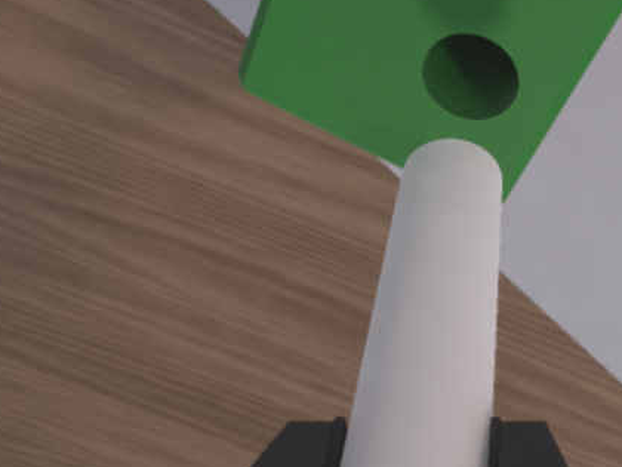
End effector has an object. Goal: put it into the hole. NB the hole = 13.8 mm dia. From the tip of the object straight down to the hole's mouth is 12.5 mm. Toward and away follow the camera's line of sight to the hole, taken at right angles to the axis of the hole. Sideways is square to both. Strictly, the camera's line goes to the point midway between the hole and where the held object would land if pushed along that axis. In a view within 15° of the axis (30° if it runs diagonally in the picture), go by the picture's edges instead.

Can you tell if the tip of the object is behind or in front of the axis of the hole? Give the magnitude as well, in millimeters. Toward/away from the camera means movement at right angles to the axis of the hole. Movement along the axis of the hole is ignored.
behind, 6.9 mm
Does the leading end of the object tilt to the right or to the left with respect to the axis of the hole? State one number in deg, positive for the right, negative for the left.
-9
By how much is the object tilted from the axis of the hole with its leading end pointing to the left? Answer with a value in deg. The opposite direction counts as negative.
+9
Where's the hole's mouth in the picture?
(470, 77)
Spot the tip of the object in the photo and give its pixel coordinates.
(452, 175)
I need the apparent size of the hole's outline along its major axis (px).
99 px
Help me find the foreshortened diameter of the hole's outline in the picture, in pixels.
83 px
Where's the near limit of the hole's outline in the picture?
(487, 38)
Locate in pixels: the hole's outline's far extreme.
(454, 115)
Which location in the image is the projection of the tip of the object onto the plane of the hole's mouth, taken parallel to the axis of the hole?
(474, 124)
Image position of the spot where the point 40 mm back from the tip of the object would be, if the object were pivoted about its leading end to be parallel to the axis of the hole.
(345, 430)
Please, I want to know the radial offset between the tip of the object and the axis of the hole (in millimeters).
7.6 mm
